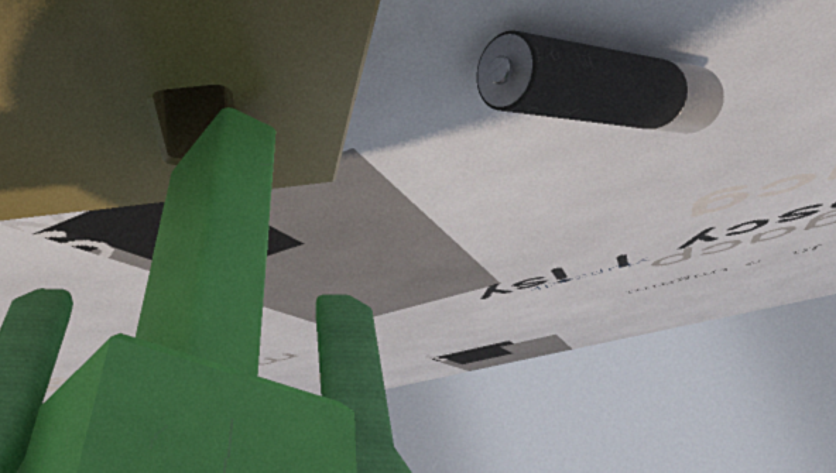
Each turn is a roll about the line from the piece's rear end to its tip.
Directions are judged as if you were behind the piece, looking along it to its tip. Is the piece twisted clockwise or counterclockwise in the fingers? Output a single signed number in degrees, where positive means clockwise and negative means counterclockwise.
31
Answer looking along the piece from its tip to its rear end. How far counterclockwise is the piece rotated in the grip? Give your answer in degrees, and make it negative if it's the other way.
31
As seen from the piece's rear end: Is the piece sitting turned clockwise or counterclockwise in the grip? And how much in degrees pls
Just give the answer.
Clockwise, 31°
